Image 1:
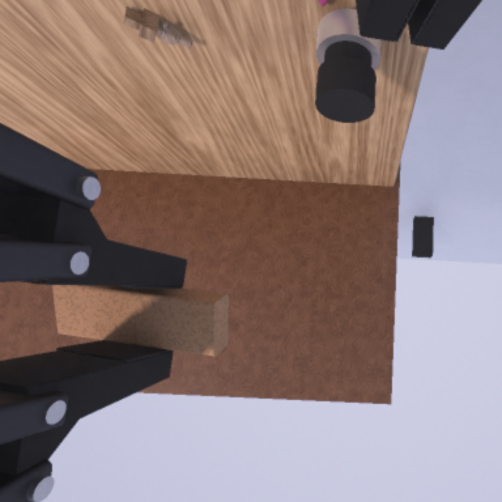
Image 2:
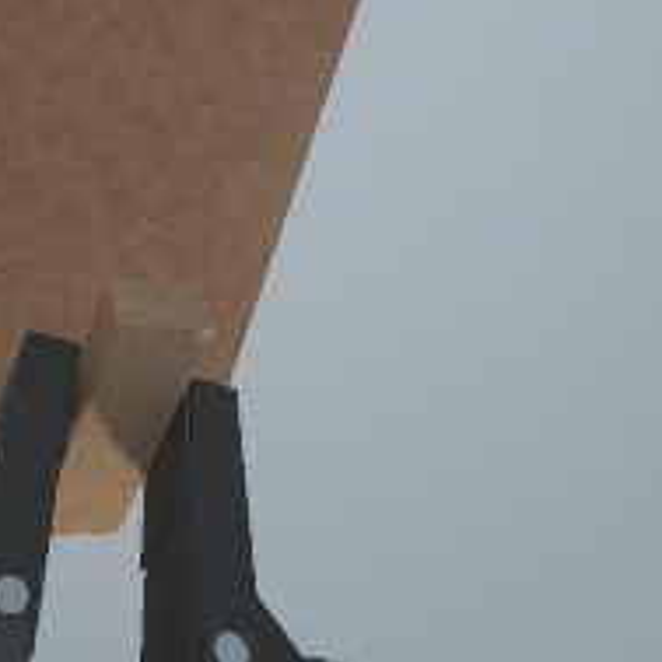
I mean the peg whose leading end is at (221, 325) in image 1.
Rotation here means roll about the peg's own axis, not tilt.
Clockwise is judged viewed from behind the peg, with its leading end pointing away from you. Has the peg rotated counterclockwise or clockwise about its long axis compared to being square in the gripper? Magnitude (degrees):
clockwise, 17°

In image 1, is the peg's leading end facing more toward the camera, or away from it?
toward

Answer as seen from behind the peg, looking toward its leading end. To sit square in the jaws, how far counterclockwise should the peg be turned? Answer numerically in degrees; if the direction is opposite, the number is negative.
+17

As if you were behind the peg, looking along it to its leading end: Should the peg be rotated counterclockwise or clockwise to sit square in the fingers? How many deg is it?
counterclockwise, 17°
